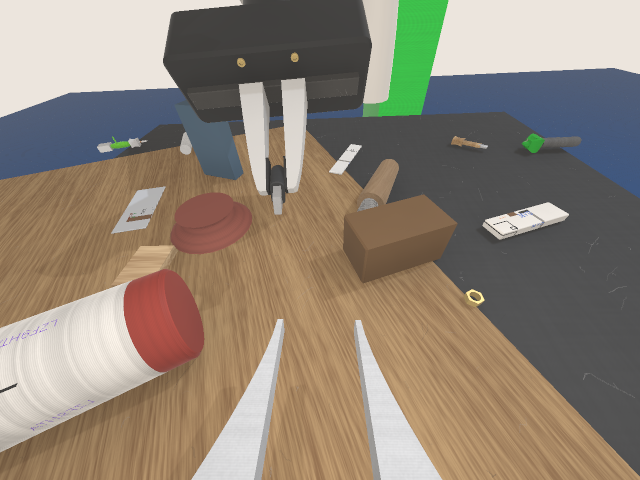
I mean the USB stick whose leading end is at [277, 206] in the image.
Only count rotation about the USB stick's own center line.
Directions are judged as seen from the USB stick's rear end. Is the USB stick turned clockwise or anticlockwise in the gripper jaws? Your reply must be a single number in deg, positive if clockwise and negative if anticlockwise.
-6.4
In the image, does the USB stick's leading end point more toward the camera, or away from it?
toward
